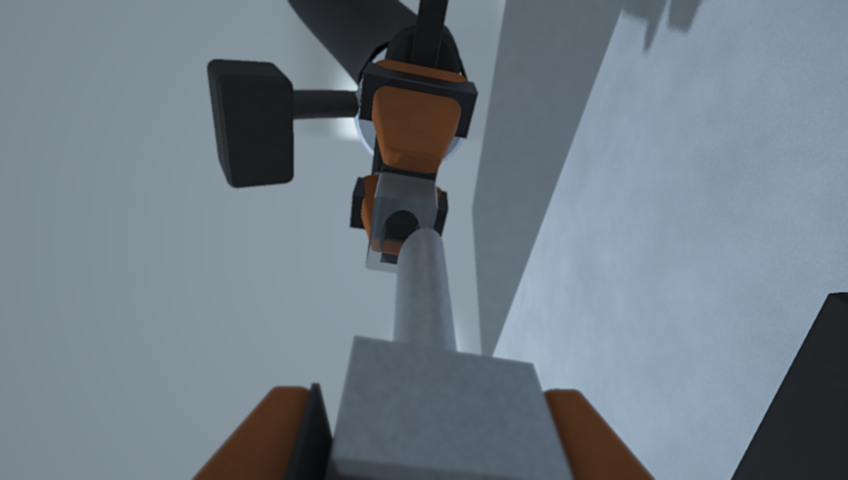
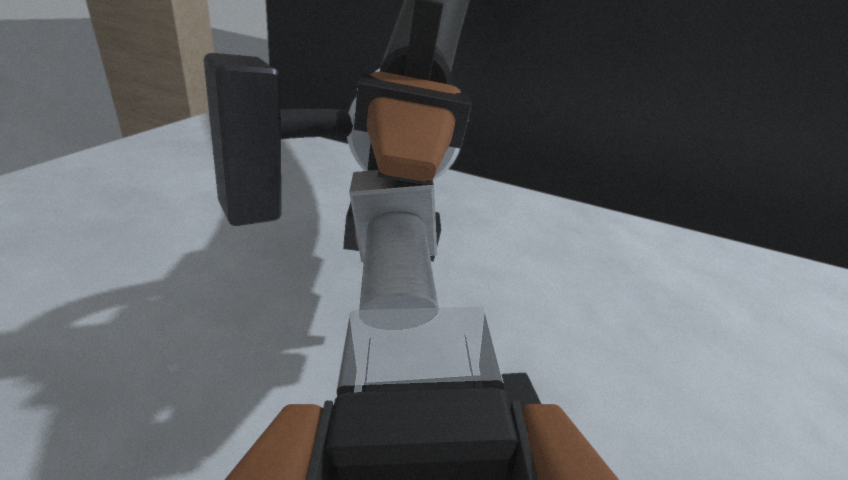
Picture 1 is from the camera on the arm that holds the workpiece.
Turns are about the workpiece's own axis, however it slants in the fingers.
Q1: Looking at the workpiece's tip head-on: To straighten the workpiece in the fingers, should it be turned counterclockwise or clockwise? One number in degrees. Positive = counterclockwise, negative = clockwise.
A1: -13.6

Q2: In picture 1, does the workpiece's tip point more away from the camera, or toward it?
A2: Away

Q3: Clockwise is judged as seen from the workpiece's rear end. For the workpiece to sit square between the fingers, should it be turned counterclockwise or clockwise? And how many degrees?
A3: 13.6° counterclockwise
